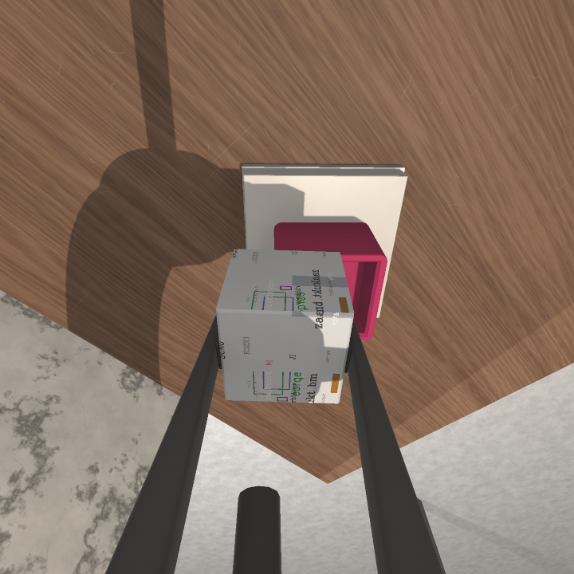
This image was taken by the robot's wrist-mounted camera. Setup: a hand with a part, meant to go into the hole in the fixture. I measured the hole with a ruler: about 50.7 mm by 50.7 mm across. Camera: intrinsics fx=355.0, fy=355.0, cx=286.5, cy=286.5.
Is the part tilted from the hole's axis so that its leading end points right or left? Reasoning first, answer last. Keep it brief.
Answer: Leading end at (285, 293)
30 mm back along its center line: (284, 332)
If it were straight, that would be at (287, 332)
The difference has a component of 3.6 px left
At about 2.31 px/mm, that's 3.6 / 2.31 = 1.6 mm
Its tail end leans asin(1.6 / 30) = 3° that way, so its leading end points right
Answer: right

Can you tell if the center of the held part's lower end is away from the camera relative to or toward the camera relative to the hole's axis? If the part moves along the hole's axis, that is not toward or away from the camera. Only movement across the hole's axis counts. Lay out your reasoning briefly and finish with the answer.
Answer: Leading end at (285, 293), hole at (327, 302)
Gap along the axis ≈ 17.9 mm
Pushed straight in, it lands at (284, 274)
Its miss has a component of 33.6 px toward the camera
Scale that way ≈ 1.48 px/mm
Offset = 33.6 / 1.48 = 22.7 mm
Answer: toward

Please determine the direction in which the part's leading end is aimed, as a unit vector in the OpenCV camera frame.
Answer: [0.01, -0.55, 0.83]

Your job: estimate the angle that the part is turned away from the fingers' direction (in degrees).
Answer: 6°

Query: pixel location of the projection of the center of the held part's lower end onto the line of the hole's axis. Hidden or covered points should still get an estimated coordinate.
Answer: (332, 321)
